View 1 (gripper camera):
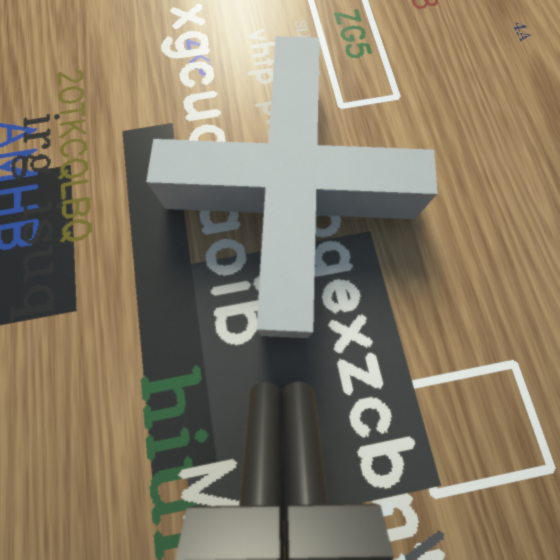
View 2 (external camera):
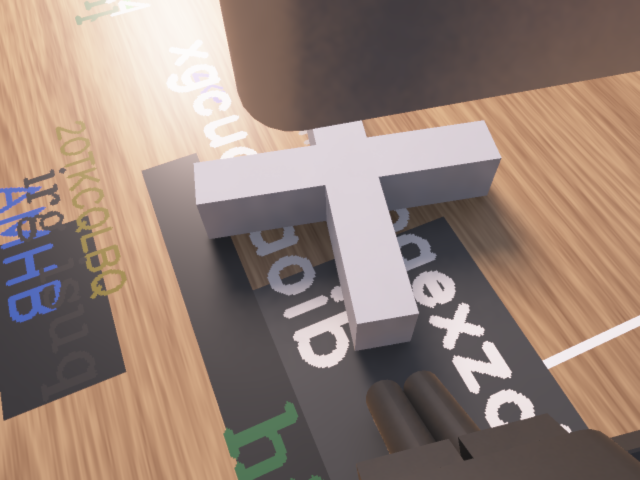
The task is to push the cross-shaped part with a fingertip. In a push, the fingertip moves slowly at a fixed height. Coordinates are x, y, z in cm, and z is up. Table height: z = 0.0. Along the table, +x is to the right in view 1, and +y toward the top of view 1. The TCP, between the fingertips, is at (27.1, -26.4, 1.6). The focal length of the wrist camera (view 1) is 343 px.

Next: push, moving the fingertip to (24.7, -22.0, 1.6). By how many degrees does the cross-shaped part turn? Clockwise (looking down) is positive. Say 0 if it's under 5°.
13

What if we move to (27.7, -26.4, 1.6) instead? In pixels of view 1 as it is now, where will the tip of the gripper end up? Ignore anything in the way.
(297, 391)

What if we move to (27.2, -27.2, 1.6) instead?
(283, 413)
